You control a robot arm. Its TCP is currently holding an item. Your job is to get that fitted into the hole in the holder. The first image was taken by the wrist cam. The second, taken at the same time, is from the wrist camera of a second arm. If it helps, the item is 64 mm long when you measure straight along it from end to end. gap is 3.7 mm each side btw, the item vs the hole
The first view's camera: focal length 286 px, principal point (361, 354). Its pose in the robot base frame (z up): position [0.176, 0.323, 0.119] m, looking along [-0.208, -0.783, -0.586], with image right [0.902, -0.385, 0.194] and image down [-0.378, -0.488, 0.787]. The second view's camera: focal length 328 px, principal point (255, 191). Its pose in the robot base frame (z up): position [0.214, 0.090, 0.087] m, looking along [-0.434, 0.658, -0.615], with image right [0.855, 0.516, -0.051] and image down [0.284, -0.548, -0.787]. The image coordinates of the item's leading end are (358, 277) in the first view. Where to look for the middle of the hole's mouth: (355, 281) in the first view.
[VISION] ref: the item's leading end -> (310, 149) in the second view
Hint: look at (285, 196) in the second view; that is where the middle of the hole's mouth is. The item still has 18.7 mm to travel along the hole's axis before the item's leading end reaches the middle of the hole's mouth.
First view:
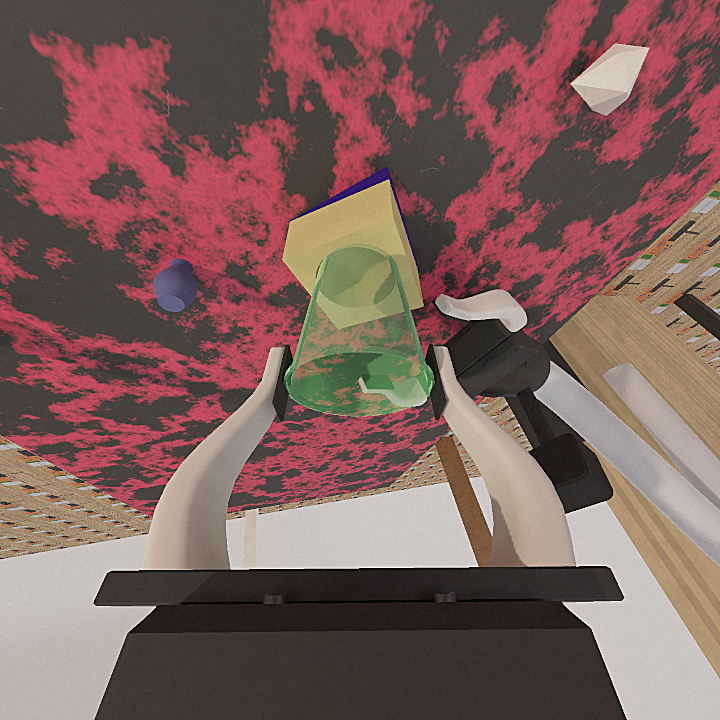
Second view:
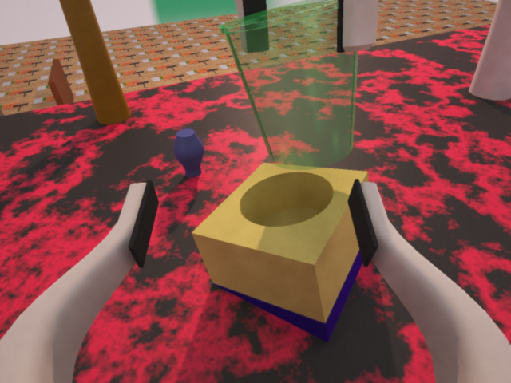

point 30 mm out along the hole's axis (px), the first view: (355, 319)
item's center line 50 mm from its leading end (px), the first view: (359, 360)
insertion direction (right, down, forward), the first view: [-0.01, -0.85, 0.53]
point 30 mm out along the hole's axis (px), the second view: (273, 144)
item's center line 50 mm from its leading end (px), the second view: (294, 45)
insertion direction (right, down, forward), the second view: [0.22, 0.83, 0.51]
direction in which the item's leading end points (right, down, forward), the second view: [0.22, 0.83, 0.51]
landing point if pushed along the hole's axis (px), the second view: (315, 180)
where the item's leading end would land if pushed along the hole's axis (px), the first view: (358, 254)
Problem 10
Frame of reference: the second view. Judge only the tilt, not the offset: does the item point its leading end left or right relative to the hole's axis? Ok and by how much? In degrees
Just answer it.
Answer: 0°
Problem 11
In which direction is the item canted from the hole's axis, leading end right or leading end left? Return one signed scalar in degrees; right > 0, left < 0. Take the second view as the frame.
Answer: 0
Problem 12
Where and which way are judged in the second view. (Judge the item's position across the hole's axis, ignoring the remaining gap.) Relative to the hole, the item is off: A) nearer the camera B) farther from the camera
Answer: B
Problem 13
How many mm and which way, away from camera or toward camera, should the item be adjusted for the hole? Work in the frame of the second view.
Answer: 10.3 mm toward the camera.
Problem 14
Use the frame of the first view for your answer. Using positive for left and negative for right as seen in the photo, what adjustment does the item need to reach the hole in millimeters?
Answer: +1.7 mm
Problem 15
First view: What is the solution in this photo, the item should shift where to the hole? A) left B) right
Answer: A
